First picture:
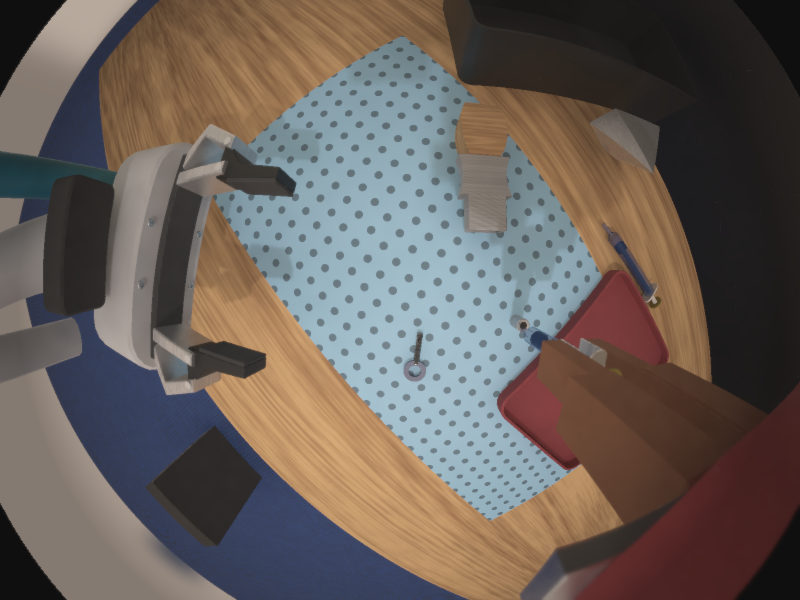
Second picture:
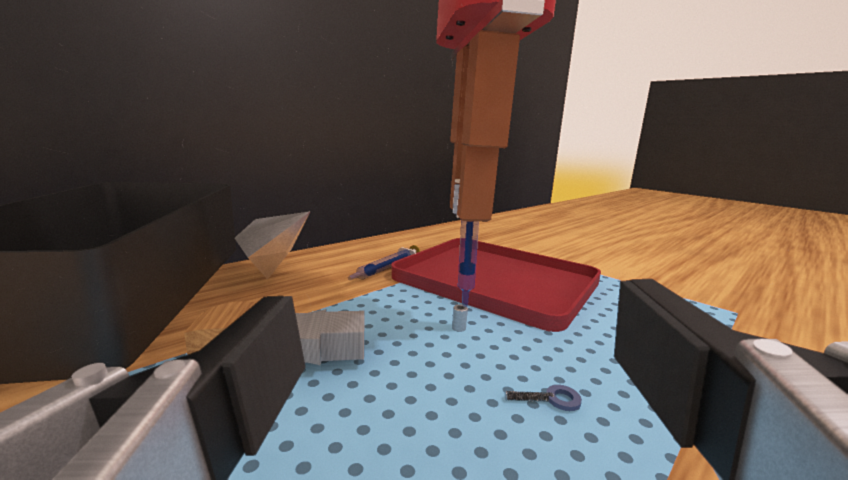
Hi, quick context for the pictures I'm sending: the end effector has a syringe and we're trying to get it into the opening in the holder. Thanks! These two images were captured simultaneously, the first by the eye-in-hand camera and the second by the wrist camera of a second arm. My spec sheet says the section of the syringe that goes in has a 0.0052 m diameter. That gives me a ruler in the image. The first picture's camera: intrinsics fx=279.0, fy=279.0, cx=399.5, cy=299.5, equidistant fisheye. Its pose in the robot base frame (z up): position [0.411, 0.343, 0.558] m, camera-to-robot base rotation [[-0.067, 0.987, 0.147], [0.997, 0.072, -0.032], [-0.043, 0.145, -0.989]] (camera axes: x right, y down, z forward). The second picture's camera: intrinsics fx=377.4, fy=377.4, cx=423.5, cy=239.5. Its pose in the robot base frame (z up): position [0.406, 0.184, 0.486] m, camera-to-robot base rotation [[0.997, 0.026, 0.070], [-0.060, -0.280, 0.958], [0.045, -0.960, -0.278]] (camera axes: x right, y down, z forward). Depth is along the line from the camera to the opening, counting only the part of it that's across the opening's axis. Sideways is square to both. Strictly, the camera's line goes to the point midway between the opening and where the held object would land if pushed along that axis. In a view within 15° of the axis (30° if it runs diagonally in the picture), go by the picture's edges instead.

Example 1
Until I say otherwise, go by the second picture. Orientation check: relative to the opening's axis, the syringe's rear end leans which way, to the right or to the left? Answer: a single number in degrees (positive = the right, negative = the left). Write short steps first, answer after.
Tip at (464, 305)
50 mm back along its center line: (468, 239)
If it were straight, that would be at (470, 239)
The difference has a component of 1.5 px to the left
At about 1.47 px/mm, that's 1.5 / 1.47 = 1.0 mm
Its rear end leans asin(1.0 / 50) = 1° that way, so its tip points to the right
Answer: -1
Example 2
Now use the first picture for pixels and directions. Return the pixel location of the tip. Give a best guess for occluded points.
(523, 330)
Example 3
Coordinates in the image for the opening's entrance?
(523, 325)
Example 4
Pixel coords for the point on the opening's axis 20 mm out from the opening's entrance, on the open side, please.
(534, 332)
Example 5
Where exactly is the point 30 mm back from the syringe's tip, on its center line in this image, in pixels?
(540, 340)
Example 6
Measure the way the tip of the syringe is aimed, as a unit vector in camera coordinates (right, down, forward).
[0.04, -0.12, 0.99]
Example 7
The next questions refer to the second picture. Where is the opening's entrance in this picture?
(460, 307)
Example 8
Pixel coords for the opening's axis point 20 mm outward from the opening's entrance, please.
(462, 281)
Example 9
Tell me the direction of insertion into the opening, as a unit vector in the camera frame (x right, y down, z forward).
[-0.04, 0.96, 0.28]
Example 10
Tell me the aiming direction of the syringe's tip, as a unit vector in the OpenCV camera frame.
[-0.02, 0.96, 0.28]
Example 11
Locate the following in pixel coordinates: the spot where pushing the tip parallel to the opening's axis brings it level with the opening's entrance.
(464, 307)
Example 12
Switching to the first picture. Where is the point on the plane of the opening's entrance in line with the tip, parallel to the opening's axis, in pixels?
(522, 329)
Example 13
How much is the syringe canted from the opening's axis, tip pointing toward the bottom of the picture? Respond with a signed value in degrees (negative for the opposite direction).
1
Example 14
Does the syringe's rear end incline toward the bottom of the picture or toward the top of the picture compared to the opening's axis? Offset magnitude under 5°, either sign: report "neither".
neither
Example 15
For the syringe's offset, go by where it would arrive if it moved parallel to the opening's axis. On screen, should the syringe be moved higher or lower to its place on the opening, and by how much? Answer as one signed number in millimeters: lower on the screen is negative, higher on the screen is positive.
+2.8 mm
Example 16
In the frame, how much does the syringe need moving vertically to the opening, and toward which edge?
2.8 mm, toward the top edge
